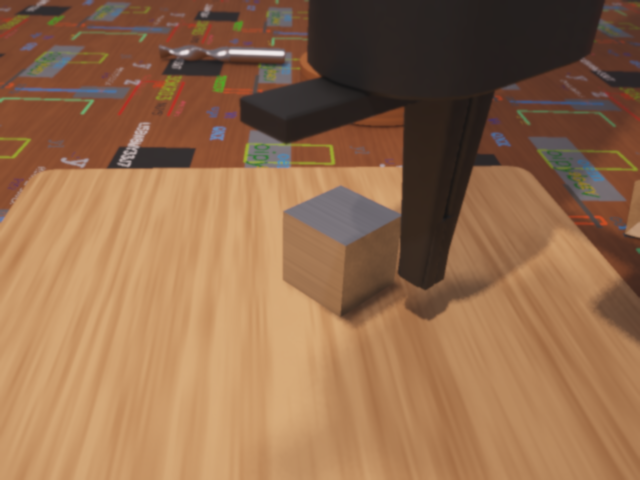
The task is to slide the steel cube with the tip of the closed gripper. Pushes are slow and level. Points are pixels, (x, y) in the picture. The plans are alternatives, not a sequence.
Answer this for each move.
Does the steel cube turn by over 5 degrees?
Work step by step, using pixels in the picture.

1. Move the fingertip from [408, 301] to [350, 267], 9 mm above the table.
Center of mass: [340, 248]
The line of the push goes through the center of mass.
That leaves almost no lever to turn it.
Answer: No

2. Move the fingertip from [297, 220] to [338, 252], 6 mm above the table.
Center of mass: [340, 248]
Looking along the push, its line passes 6 mm left of the center of mass.
Pushing on the left turns it clockwise.
Answer: Yes
